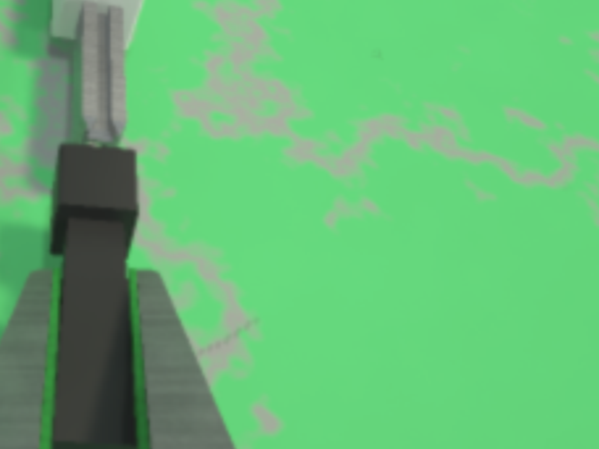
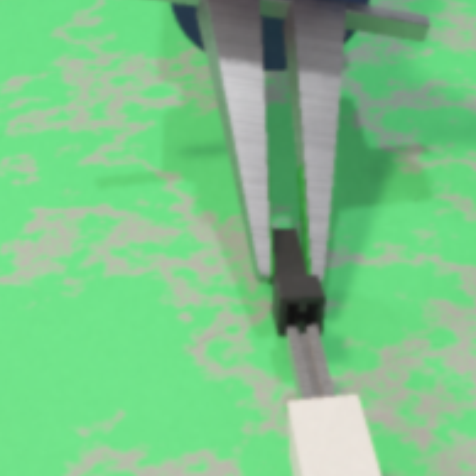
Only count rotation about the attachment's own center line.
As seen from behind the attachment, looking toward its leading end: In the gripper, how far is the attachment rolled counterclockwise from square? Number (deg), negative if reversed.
-7.6
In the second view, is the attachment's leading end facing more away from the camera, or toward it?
toward
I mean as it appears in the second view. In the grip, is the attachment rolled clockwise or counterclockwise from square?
counterclockwise
